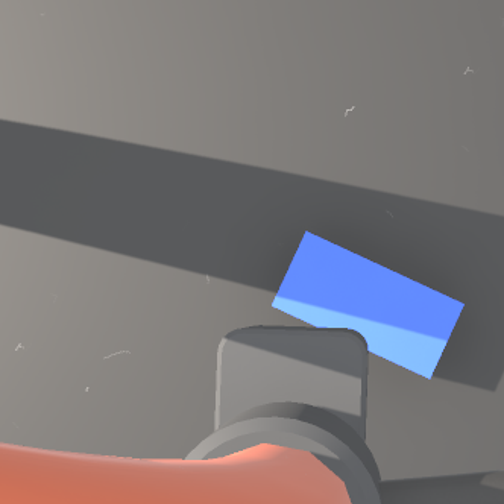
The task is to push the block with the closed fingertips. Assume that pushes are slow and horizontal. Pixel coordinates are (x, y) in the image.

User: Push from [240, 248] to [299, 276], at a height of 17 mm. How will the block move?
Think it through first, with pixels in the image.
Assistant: In the image, it goes mostly right.
The center of mass is at [368, 304].
The push's line passes through the center of mass.
Pushing right, through the center of mass, slides it with almost no turn.
Answer: It slides along with almost no turn.
